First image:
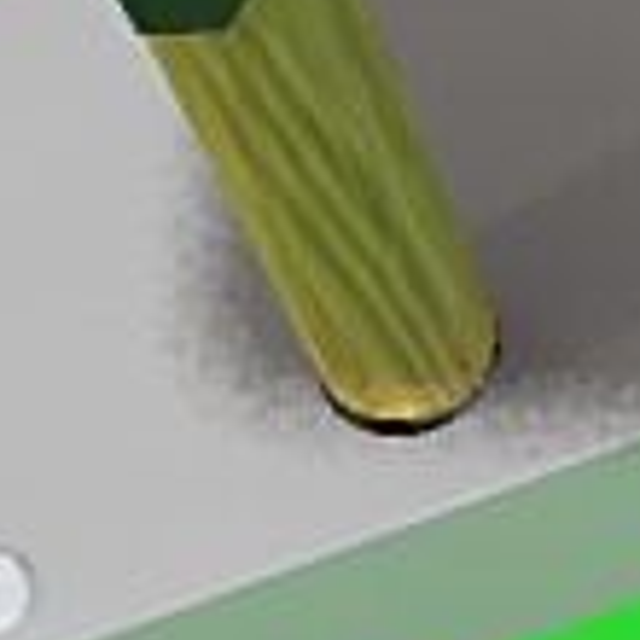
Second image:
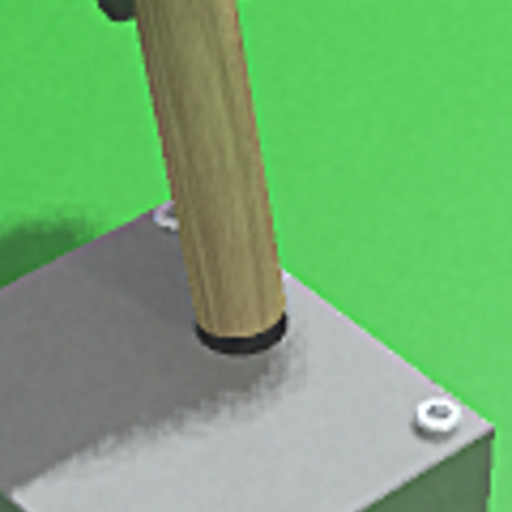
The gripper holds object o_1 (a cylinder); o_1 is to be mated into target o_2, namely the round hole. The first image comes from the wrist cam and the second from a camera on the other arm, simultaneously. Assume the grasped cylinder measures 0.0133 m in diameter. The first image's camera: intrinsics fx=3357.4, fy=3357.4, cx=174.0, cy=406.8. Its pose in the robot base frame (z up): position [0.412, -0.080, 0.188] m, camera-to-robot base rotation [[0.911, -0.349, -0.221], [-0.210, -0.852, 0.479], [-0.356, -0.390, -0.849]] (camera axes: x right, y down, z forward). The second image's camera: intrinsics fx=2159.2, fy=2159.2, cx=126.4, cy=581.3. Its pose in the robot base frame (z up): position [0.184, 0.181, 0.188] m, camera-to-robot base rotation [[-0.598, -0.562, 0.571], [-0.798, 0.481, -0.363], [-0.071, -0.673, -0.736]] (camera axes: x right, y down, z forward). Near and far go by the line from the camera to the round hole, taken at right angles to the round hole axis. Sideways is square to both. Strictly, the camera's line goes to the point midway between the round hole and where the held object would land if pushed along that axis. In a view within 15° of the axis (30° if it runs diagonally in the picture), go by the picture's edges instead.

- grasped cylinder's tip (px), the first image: (405, 337)
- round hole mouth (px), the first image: (408, 348)
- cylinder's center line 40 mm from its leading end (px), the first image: (253, 11)
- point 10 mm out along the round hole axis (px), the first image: (365, 290)
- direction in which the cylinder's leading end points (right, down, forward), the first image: [0.29, 0.48, 0.83]
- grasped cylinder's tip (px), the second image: (240, 307)
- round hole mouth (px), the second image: (240, 324)
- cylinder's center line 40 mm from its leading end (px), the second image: (197, 74)
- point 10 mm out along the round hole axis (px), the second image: (238, 271)
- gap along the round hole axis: 2.5 mm
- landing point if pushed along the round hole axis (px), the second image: (241, 321)
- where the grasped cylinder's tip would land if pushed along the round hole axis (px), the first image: (416, 351)
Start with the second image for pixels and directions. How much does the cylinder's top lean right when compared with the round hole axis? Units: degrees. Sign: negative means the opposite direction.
-6
